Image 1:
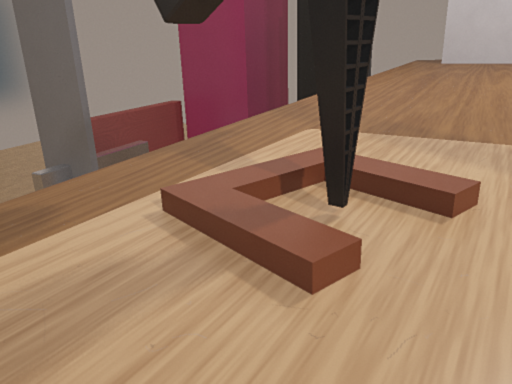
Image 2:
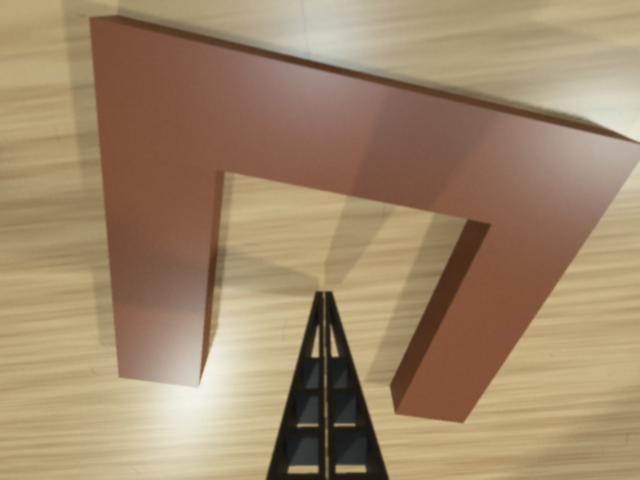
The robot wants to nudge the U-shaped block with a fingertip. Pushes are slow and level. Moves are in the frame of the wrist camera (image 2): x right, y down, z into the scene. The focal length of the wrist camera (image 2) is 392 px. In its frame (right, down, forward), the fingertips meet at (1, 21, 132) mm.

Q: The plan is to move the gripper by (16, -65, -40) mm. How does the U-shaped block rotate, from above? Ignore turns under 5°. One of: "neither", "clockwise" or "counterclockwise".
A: neither
